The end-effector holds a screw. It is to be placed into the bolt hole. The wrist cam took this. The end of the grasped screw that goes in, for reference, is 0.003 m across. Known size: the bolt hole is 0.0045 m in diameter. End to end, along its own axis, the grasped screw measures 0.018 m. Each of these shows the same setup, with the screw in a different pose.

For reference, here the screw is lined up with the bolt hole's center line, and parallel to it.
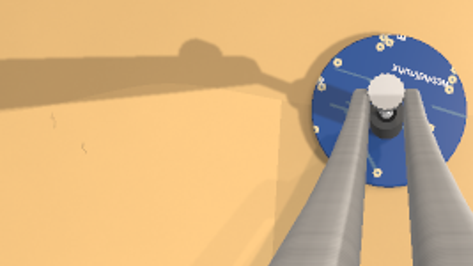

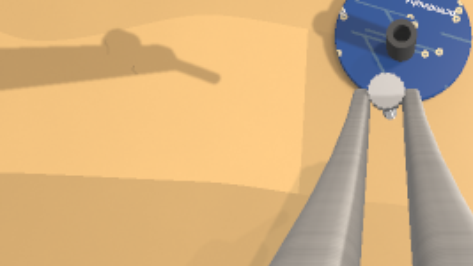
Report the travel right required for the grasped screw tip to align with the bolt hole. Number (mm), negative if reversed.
3.0
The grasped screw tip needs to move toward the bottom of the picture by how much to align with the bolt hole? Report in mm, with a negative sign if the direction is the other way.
-24.0
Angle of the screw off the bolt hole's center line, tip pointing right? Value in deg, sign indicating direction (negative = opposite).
2
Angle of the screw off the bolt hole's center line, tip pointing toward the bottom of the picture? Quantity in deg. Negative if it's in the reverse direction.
2
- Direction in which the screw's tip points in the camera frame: [0.04, 0.29, 0.96]

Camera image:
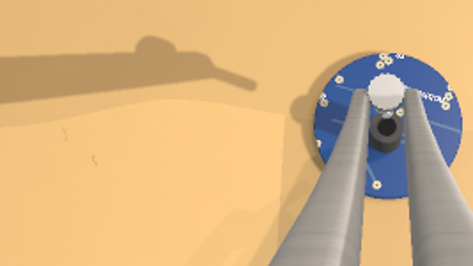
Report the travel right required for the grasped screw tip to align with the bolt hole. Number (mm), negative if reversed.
0.3
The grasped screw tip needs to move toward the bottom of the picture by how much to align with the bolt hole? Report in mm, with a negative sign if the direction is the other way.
1.0
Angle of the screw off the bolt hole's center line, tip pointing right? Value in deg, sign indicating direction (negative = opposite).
1
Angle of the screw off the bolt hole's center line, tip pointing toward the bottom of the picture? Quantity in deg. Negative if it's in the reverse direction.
-2
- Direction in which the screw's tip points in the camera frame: [0.00, 0.26, 0.97]

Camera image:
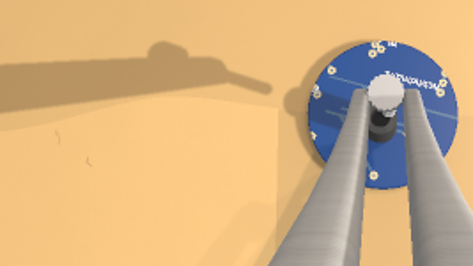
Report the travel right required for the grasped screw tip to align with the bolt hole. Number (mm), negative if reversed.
-1.8
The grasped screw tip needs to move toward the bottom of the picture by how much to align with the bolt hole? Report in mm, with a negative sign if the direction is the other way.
-0.1
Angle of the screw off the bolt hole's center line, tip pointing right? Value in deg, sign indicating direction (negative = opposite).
2
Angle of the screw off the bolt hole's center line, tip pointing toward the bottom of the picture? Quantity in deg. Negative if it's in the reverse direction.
-1
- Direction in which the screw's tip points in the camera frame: [0.03, 0.25, 0.97]

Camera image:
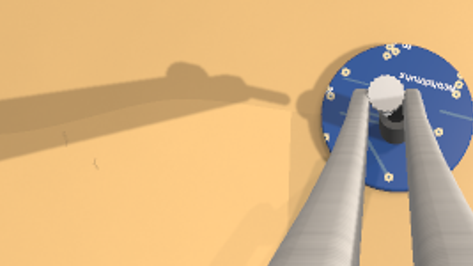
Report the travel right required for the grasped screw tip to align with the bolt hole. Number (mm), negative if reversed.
2.1
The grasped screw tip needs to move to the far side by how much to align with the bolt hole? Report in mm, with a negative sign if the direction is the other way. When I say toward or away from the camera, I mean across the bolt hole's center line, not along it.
0.2
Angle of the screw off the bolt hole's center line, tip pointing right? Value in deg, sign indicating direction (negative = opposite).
0
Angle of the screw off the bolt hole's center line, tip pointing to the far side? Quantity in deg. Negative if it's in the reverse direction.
9
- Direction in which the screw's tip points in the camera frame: [0.01, 0.21, 0.98]

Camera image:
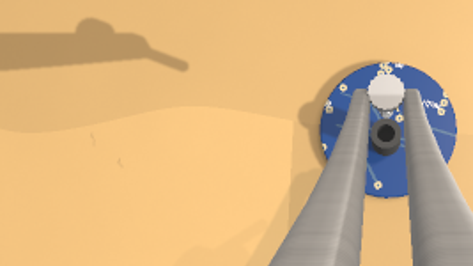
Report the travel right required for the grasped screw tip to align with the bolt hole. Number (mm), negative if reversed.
-0.1
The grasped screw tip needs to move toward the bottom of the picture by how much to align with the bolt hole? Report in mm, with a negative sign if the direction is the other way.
0.0
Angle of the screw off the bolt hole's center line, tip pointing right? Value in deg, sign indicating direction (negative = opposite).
0
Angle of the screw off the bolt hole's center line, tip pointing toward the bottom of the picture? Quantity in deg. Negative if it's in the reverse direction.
0
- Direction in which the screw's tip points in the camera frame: [0.00, 0.26, 0.97]

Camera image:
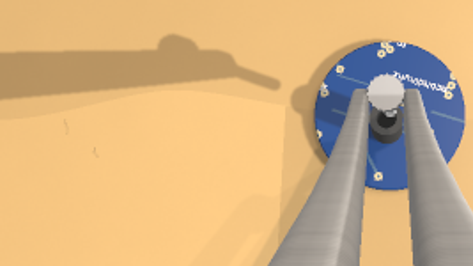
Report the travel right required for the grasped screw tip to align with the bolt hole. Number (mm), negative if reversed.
-0.9
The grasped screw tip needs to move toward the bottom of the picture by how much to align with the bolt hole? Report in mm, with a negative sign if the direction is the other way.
0.5
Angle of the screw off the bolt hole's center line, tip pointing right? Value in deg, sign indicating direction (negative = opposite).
2
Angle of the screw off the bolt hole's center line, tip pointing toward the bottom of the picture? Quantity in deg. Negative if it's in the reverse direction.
-1
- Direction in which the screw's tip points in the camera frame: [0.05, 0.24, 0.97]

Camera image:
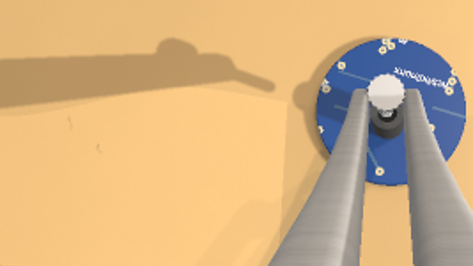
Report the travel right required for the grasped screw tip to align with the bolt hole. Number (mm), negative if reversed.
0.1
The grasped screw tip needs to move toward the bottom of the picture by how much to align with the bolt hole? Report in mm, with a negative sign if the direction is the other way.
-1.1
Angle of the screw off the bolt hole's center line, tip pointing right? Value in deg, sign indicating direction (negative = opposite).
-1
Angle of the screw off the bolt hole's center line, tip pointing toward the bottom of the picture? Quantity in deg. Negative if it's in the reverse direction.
-2
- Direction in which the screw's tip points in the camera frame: [0.00, 0.24, 0.97]
